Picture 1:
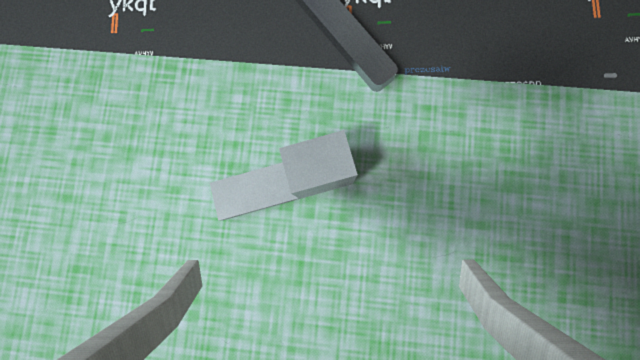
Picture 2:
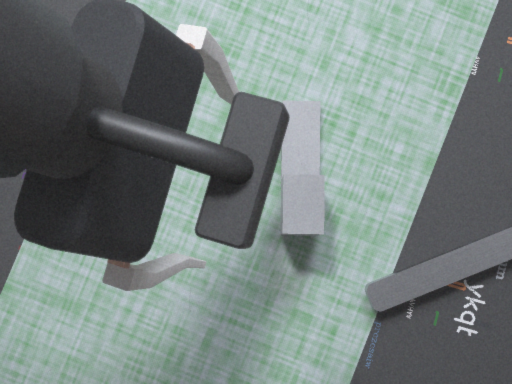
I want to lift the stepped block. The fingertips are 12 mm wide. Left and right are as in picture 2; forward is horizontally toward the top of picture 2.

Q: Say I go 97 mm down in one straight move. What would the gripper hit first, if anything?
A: Nothing
